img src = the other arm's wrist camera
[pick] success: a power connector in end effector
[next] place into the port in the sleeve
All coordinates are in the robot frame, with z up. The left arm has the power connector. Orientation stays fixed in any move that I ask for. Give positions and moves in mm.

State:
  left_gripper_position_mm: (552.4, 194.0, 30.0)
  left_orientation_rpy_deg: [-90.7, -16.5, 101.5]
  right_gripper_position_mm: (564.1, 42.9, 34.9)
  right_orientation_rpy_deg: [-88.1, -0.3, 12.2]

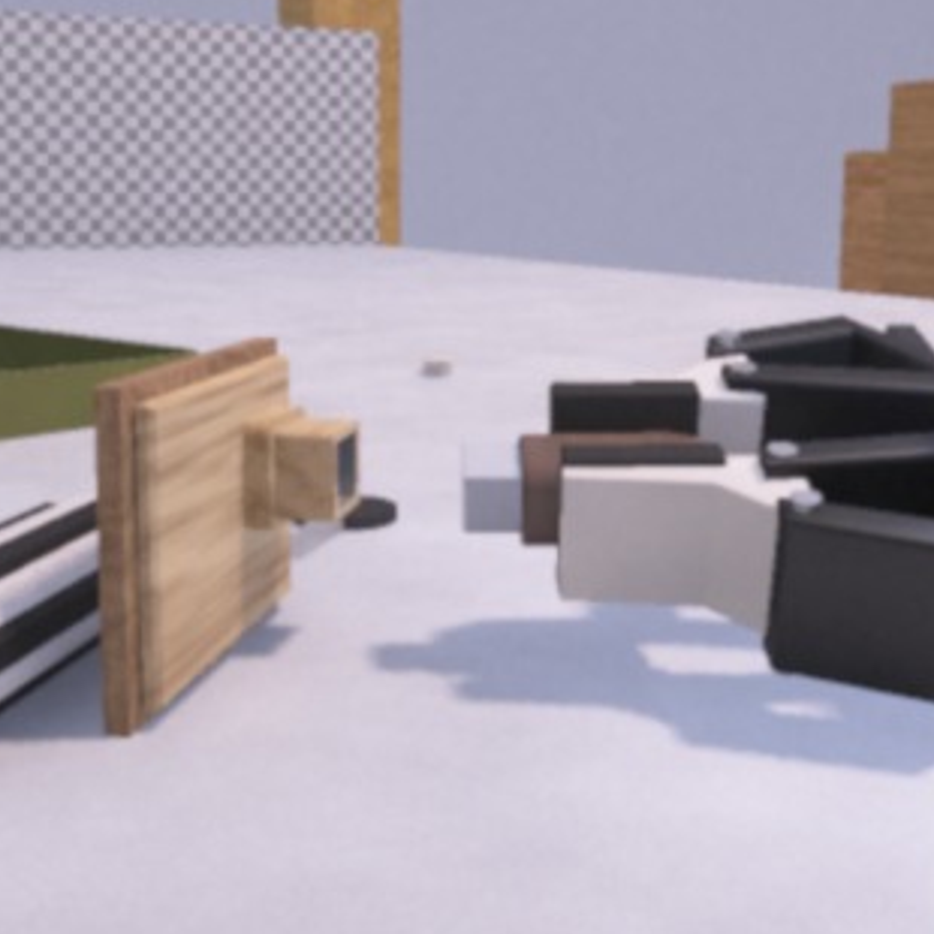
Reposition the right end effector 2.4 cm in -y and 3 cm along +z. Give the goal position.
(564.1, 18.9, 64.9)
